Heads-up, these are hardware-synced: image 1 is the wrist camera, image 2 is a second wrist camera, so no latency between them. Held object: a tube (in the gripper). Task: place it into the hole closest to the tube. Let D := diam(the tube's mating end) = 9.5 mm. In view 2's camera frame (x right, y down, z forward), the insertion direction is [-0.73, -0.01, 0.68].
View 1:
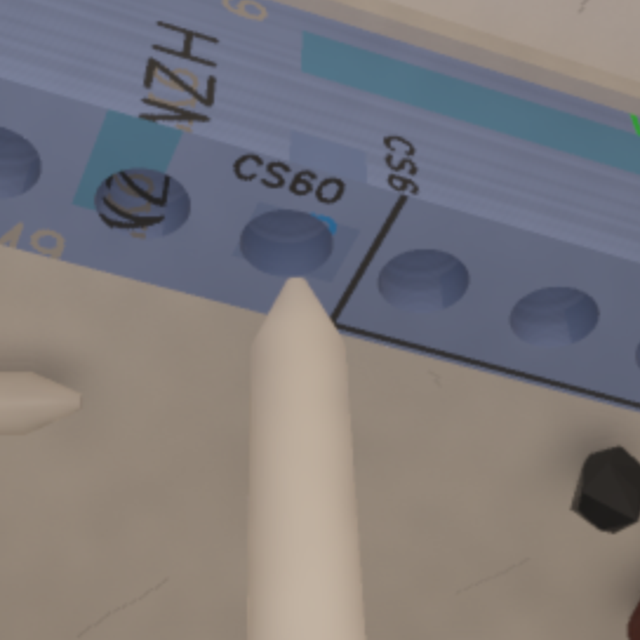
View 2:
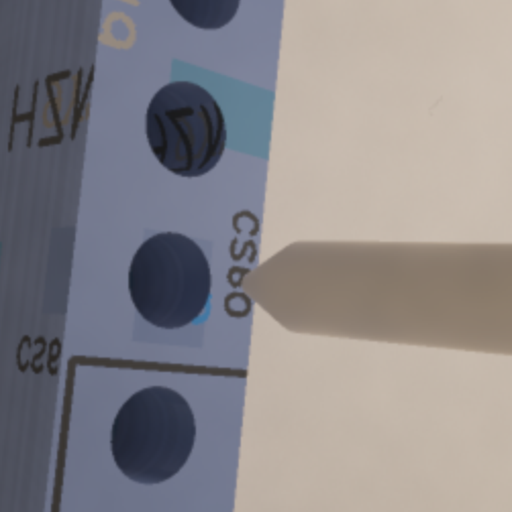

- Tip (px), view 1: (296, 285)
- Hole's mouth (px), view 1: (286, 243)
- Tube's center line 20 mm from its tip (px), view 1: (301, 454)
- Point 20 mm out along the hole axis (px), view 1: (282, 393)
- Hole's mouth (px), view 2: (171, 280)
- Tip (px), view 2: (250, 283)
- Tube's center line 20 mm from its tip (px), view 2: (383, 291)
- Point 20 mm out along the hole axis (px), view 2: (288, 280)
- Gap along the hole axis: 0.9 cm
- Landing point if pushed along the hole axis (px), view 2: (199, 283)
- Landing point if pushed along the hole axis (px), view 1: (297, 221)
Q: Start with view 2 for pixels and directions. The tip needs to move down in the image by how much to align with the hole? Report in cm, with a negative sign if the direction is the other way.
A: 0.0
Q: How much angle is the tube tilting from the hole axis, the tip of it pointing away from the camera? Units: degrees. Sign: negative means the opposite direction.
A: 0
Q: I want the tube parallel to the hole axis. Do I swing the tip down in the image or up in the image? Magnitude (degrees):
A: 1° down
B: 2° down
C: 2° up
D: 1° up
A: B
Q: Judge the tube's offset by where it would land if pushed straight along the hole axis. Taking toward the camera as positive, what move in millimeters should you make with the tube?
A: 4 mm
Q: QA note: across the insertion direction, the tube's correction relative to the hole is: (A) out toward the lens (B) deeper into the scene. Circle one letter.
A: A
